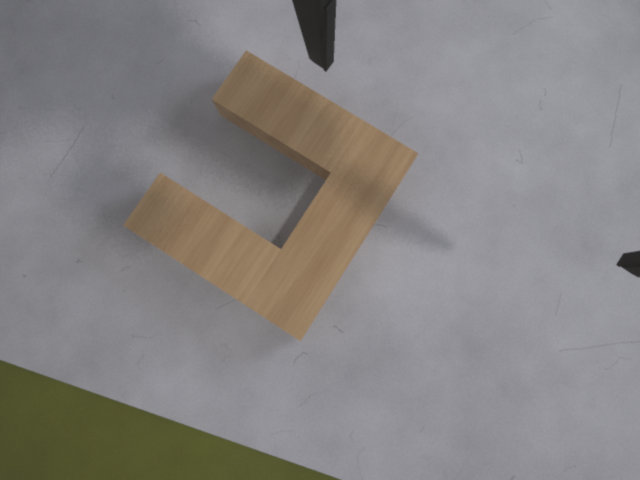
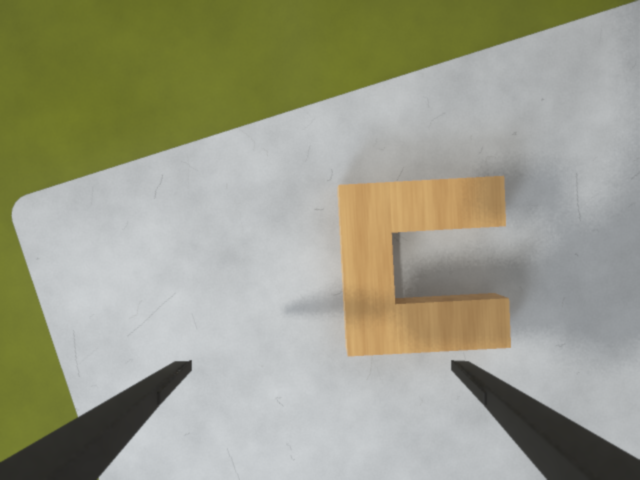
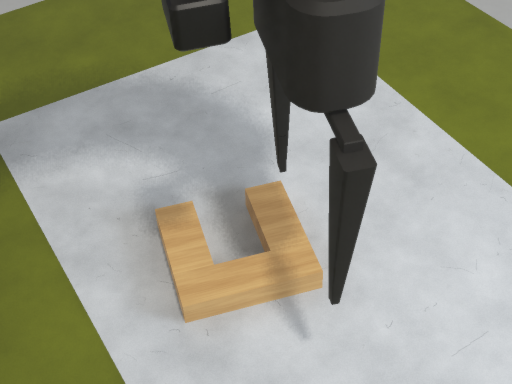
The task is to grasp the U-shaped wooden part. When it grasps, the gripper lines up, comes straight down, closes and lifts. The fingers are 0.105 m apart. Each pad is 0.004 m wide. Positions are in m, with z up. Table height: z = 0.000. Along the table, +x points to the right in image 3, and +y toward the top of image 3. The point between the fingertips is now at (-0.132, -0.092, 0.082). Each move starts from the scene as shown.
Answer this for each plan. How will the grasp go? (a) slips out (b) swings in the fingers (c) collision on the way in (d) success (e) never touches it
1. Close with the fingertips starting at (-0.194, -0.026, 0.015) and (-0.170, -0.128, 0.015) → d
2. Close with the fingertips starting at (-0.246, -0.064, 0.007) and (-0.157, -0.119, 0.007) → a
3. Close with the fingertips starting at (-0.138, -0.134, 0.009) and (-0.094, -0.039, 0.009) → e
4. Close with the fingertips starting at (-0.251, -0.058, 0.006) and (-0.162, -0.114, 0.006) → a
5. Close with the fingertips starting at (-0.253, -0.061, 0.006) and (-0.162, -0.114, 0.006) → a
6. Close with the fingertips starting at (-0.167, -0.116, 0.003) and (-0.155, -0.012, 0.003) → c
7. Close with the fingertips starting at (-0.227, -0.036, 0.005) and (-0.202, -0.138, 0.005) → c
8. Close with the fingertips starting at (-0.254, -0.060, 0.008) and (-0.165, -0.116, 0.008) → a
